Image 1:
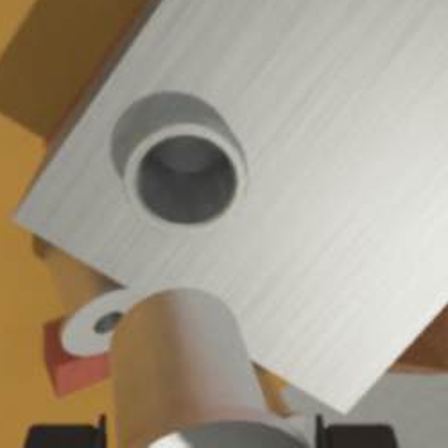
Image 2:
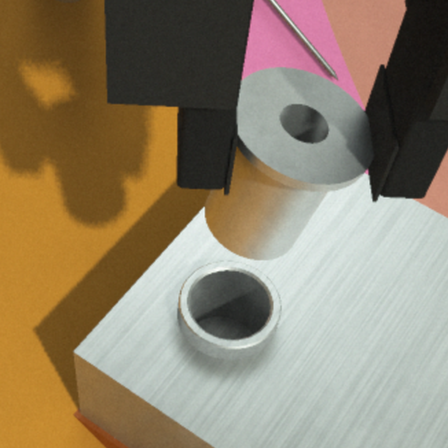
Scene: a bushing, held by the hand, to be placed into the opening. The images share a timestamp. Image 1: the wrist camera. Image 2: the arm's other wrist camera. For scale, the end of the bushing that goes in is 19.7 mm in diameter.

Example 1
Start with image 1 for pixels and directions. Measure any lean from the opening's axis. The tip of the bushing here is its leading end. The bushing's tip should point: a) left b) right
b
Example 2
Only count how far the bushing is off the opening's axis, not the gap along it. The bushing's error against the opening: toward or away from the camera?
Away
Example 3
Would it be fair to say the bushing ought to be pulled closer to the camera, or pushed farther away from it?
pulled
